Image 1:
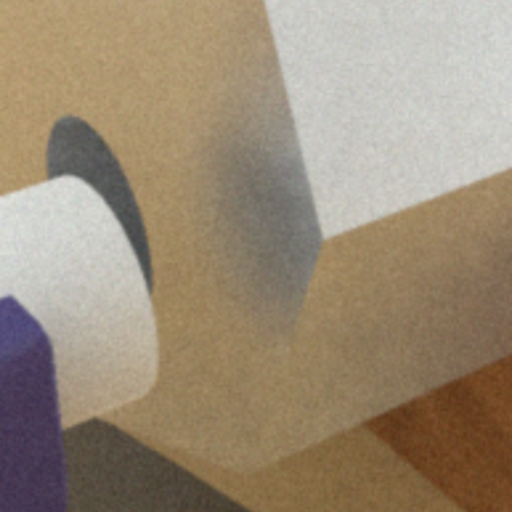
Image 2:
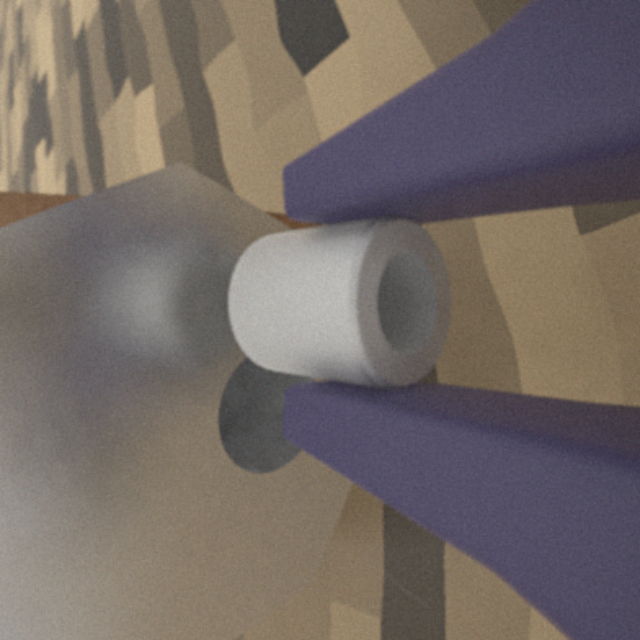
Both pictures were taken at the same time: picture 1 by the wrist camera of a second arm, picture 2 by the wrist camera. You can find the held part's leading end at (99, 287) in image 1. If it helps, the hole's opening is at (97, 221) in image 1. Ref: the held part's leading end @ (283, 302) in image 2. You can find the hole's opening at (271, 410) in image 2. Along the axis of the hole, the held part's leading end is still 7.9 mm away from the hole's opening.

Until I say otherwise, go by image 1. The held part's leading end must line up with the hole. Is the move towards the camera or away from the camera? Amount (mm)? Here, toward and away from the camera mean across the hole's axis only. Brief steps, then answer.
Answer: Image 1: leading end at (99, 287), hole at (97, 221)
Image 2: leading end at (283, 302), hole at (271, 410)
Let g be the gap along the axis, d the offset away from image 1's camera, and s the offset downward in image 1
s ≈ 5.2 mm
In image 1 it looks 1.5 mm out along the axis: 0.93 g + 0.37 d - 0.01 s = 1.5
In image 2 it looks -14.0 mm across the axis (down is positive): 0.63 d - 0.78 s = -14.0
Solving: g = 7.9 mm, d = -15.8 mm
So: 15.8 mm away

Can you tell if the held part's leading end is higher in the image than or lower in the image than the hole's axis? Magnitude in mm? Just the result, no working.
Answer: 5.2 mm lower
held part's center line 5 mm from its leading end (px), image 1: (40, 309)
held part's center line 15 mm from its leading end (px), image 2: (368, 302)
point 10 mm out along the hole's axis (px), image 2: (316, 422)
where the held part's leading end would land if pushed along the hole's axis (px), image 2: (248, 302)
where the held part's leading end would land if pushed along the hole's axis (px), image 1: (188, 254)
